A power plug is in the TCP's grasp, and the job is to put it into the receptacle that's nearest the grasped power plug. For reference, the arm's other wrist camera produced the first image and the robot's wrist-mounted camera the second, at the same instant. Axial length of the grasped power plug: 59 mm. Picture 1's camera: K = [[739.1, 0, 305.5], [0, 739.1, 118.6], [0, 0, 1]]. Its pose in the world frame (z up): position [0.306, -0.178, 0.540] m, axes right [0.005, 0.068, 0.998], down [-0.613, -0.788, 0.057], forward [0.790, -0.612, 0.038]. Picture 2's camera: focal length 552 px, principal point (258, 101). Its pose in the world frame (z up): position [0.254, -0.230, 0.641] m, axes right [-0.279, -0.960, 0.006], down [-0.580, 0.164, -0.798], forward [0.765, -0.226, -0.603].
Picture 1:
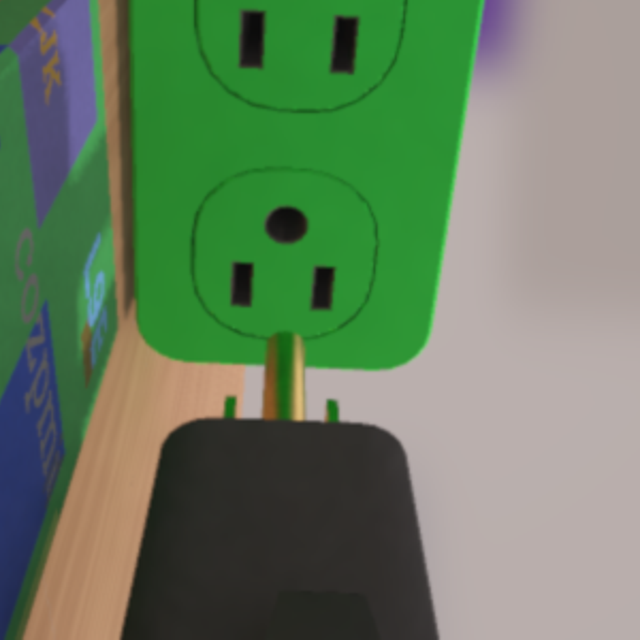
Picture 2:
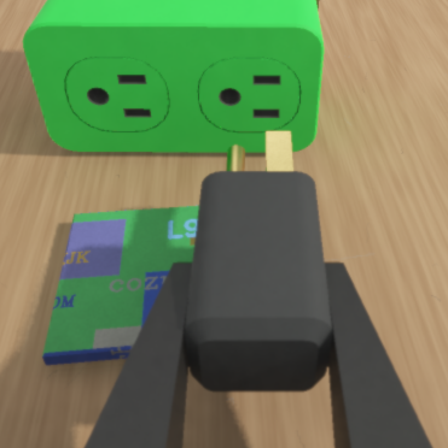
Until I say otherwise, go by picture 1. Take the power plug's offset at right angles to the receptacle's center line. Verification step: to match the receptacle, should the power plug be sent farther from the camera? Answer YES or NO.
NO
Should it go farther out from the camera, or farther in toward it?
Farther in toward the camera, 3 mm.
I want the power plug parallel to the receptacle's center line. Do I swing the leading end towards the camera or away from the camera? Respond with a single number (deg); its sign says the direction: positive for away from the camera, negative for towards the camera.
0
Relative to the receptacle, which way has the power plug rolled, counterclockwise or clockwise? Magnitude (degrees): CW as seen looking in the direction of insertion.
0 degrees
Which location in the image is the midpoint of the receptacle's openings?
(284, 258)
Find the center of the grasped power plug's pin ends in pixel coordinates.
(282, 382)
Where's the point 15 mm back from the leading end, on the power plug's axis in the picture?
(280, 481)
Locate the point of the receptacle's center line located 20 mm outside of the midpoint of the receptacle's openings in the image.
(282, 342)
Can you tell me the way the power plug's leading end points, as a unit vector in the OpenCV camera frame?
[-0.01, -0.37, 0.93]
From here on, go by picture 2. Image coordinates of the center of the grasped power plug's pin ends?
(258, 150)
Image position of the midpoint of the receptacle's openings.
(249, 97)
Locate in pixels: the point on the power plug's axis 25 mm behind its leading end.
(258, 223)
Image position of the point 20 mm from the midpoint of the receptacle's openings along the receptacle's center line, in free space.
(248, 140)
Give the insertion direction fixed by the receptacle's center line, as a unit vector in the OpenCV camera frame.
[0.00, -0.60, 0.80]
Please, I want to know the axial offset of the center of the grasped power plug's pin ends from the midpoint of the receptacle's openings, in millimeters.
24
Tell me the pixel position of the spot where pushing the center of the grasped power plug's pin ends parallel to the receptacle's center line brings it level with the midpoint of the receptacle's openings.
(258, 96)
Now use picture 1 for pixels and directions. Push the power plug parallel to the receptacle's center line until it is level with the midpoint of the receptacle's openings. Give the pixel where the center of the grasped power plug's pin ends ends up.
(285, 273)
